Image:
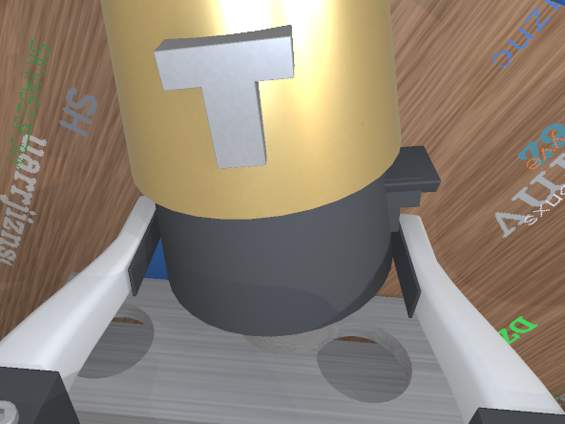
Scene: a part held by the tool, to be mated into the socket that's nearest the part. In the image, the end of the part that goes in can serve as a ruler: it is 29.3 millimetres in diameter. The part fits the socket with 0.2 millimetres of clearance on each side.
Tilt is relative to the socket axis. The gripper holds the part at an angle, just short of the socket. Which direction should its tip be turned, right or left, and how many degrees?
Left, 9 degrees

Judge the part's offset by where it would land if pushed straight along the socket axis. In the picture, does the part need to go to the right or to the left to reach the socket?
It needs to go to the right.

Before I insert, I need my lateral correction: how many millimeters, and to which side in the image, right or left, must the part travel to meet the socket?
25 mm, right

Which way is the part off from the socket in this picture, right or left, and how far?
Left, 25 mm
